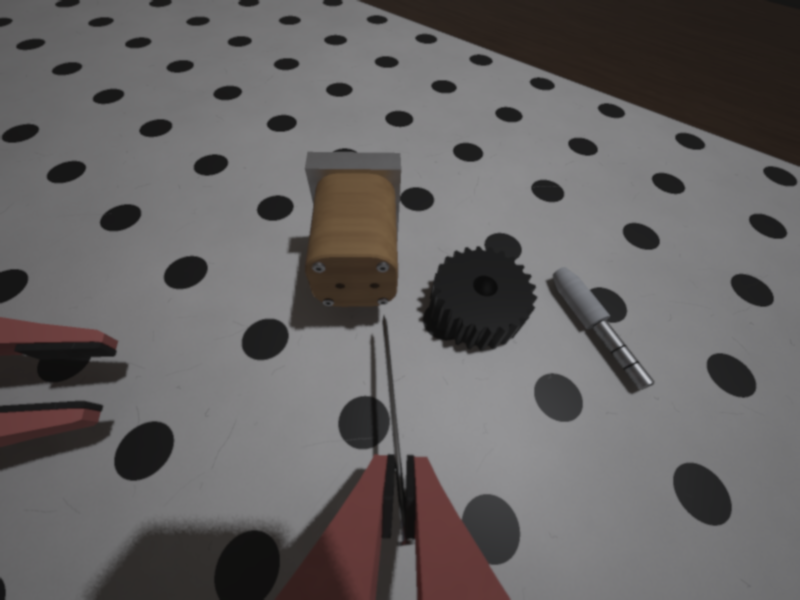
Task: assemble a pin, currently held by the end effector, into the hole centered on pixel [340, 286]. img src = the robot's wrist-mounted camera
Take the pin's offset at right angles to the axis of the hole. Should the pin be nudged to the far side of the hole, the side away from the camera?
No

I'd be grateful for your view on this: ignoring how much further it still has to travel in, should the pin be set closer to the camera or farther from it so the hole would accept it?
closer

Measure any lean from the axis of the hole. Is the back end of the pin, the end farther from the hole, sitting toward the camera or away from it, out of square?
Toward the camera

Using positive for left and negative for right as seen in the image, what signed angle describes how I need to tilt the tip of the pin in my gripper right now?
-3°

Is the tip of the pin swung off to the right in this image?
No.

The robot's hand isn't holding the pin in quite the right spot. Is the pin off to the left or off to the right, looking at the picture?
It's off to the right.

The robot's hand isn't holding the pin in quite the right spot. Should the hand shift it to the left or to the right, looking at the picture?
It should shift it to the left.

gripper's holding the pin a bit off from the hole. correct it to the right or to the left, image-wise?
to the left
